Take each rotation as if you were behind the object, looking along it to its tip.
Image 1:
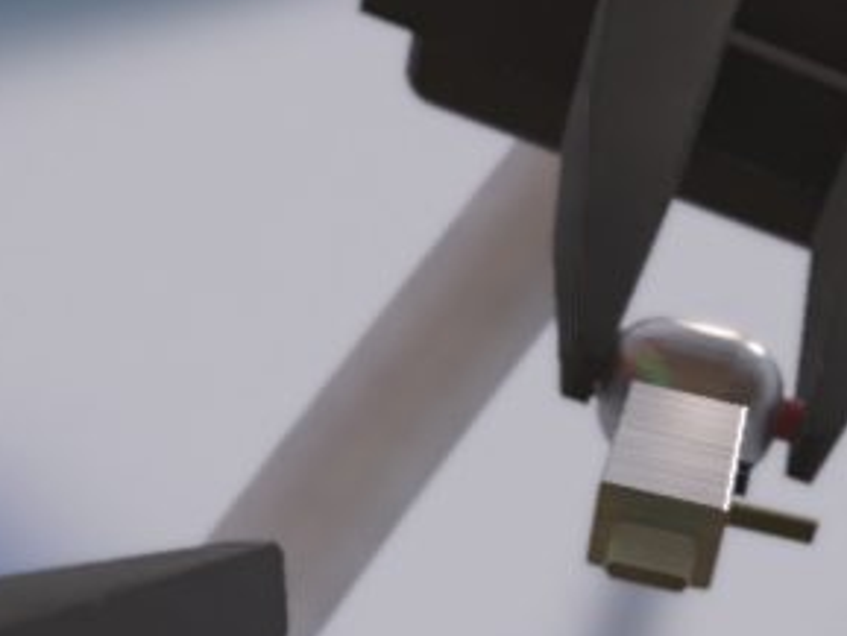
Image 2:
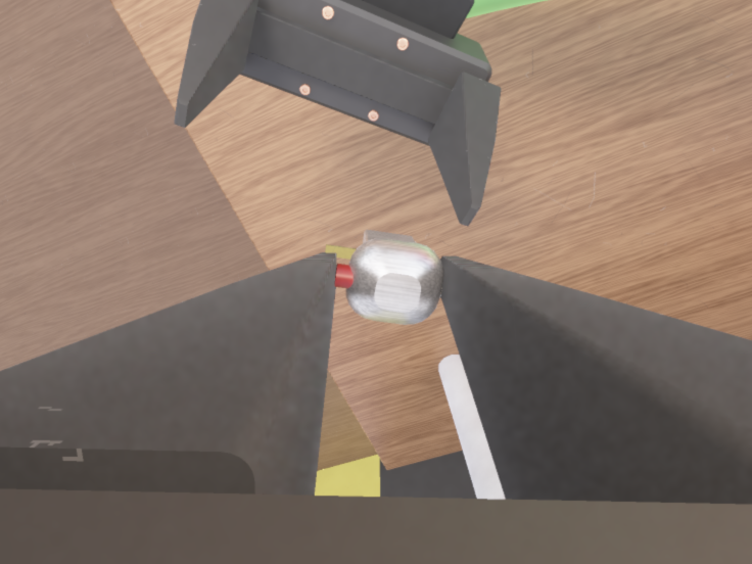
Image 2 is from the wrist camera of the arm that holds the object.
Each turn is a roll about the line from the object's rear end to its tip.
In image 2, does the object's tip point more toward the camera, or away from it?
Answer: away
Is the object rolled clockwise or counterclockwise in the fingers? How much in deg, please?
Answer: clockwise, 7°
